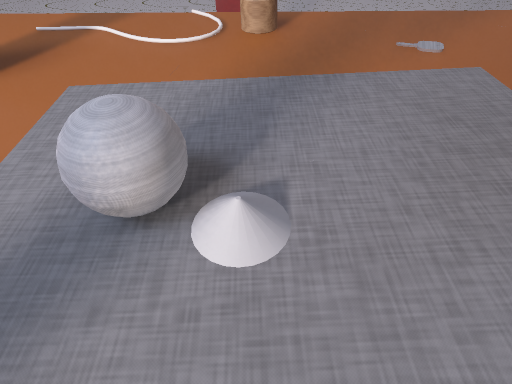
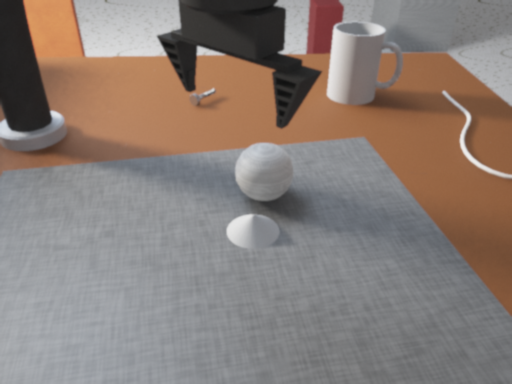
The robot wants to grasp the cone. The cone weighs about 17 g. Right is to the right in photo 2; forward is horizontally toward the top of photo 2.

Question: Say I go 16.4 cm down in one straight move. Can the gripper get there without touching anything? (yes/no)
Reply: no
